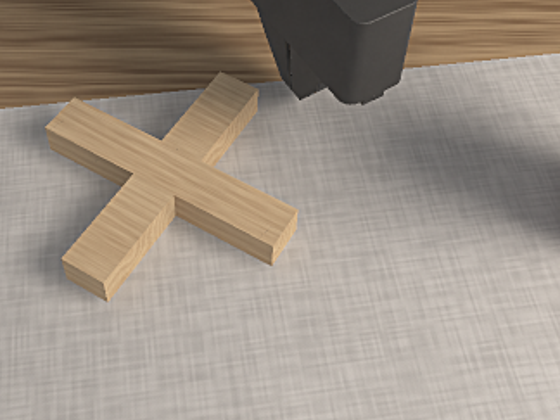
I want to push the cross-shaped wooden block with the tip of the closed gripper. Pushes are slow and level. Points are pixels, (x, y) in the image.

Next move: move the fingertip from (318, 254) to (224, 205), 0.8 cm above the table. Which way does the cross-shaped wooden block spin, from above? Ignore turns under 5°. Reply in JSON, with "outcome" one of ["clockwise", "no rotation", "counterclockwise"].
{"outcome": "no rotation"}

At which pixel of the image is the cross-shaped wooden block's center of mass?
(168, 178)
